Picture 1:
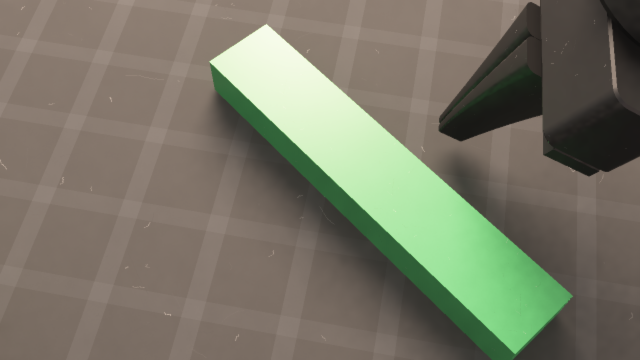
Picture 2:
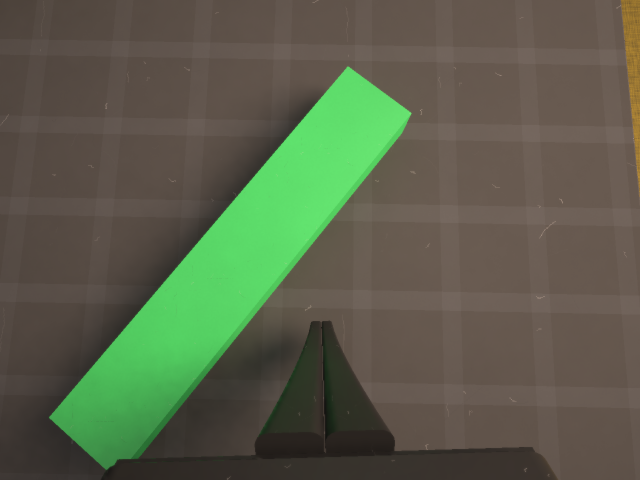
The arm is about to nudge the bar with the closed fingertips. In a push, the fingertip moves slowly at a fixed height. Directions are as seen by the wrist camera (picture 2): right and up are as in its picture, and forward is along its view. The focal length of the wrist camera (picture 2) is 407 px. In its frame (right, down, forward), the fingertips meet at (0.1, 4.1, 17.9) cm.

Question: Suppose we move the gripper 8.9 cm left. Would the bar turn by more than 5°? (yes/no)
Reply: yes

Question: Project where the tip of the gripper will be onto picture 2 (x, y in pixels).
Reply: (118, 332)

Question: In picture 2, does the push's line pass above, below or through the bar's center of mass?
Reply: Below it

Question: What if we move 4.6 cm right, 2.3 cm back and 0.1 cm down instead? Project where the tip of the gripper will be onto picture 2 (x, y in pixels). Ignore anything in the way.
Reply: (441, 350)
